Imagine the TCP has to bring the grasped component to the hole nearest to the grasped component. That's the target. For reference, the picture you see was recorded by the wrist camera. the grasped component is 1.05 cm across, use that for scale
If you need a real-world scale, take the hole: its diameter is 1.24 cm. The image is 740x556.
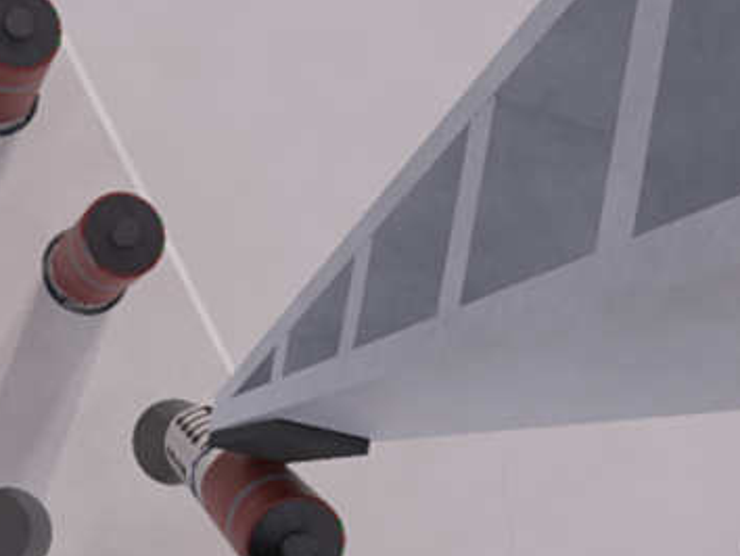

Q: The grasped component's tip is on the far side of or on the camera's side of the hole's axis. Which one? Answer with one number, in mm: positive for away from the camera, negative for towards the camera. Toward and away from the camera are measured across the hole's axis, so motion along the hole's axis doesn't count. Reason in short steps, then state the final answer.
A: Tip at [203, 441], hole at [174, 442]
Gap along the axis ≈ 12.6 mm
Pushed straight in, it lands at [178, 446]
Its miss has a component of 2.7 px away from the camera
Scale that way ≈ 6.85 px/mm
Offset = 2.7 / 6.85 = 0.4 mm
Answer: 0.4

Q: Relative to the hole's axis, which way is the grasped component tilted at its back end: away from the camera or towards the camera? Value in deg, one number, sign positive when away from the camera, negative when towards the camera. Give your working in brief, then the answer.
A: Tip at [203, 441]
30 mm back along its center line: [261, 506]
If it were straight, that would be at [280, 427]
The difference has a component of 30.4 px towards the camera
At about 8.66 px/mm, that's 30.4 / 8.66 = 3.5 mm
Its back end leans asin(3.5 / 30) = 7° that way, so its tip points away from the camera
Answer: -7
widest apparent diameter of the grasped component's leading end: 77 px
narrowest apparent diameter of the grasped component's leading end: 72 px
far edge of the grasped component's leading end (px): [240, 435]
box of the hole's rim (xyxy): [132, 398, 216, 485]
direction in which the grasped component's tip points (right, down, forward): [-0.25, -0.29, 0.93]
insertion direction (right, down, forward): [-0.32, 0.00, 0.95]
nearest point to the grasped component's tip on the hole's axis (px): [199, 437]
